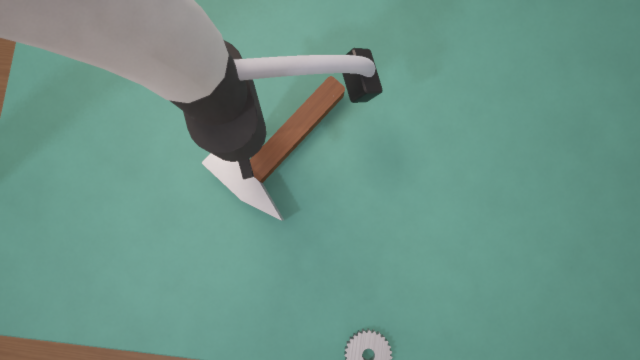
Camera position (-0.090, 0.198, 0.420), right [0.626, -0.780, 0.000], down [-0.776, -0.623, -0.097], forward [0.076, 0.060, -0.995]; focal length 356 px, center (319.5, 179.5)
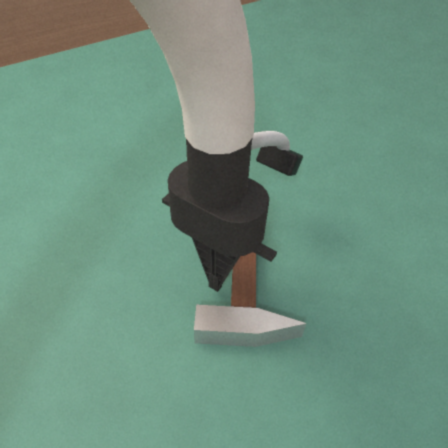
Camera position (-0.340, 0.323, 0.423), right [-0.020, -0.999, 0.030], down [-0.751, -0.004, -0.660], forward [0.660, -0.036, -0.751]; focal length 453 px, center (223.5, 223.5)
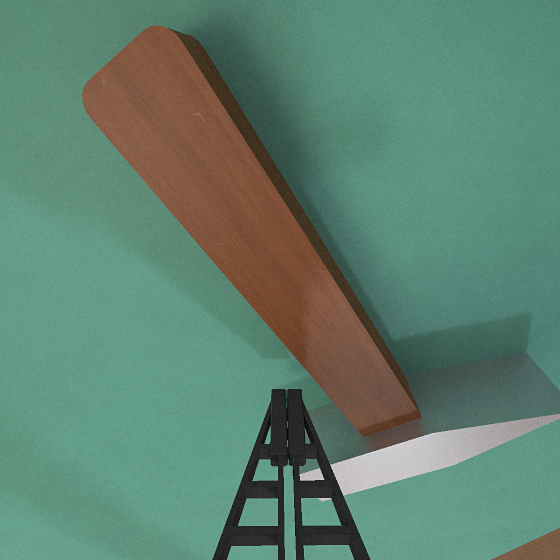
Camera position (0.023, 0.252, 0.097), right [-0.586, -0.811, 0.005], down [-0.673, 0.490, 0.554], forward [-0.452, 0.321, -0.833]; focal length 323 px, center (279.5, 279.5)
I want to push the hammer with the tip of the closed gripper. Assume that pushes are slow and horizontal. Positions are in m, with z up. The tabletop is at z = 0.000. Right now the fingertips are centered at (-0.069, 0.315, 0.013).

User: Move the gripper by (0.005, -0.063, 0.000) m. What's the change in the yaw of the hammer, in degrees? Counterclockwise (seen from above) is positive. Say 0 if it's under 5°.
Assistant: -44

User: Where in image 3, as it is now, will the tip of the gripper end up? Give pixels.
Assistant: (429, 317)

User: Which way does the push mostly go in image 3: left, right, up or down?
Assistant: right

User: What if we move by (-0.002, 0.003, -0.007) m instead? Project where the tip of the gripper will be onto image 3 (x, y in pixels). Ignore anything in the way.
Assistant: (283, 386)

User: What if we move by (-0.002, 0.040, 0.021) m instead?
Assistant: (209, 481)
